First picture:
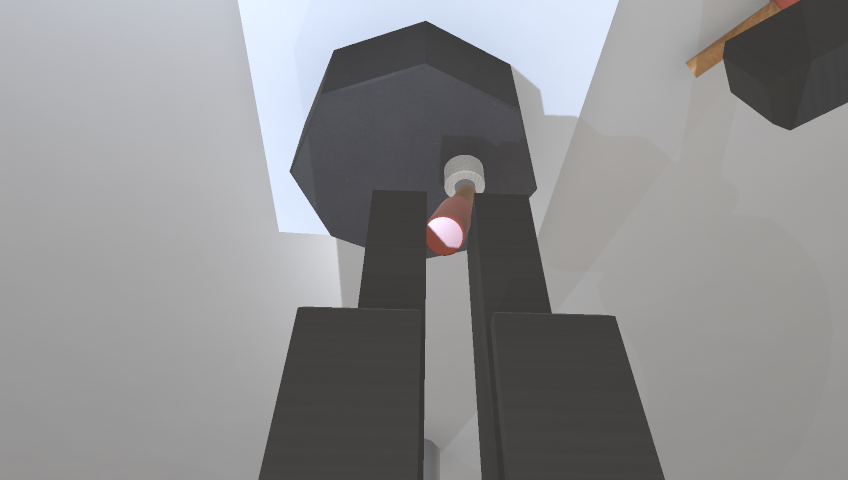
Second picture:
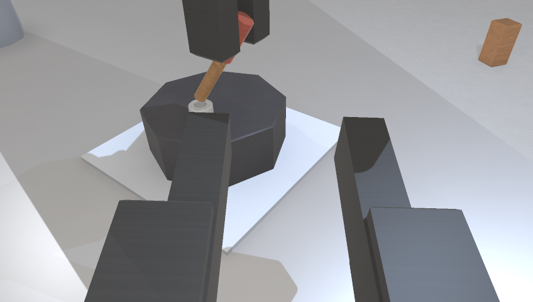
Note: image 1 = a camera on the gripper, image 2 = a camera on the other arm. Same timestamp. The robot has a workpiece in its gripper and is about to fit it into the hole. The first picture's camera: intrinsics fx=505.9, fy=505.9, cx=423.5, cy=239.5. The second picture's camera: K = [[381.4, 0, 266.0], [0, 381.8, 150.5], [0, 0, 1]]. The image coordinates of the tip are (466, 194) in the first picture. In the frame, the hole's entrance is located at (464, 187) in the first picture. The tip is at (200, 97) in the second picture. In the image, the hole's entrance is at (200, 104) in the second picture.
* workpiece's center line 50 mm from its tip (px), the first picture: (447, 229)
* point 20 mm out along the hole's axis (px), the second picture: (195, 73)
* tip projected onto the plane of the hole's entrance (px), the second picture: (201, 105)
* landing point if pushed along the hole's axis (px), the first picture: (465, 185)

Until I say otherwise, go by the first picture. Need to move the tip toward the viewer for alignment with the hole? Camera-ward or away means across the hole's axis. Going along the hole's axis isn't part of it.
no

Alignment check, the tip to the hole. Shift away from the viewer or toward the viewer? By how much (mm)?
away, 0.8 mm

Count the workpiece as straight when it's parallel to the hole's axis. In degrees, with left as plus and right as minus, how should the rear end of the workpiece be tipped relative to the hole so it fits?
-6°

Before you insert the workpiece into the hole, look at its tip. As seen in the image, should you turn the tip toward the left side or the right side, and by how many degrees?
The left side, 6 degrees

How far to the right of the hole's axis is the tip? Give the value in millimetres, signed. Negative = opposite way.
0.4

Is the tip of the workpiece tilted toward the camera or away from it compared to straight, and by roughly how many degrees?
Away from the camera, 31°

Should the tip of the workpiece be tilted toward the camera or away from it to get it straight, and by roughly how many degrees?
Toward the camera, 31°

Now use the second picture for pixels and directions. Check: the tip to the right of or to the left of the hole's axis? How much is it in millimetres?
right, 0.4 mm

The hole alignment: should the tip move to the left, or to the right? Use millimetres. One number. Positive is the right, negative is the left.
-0.4
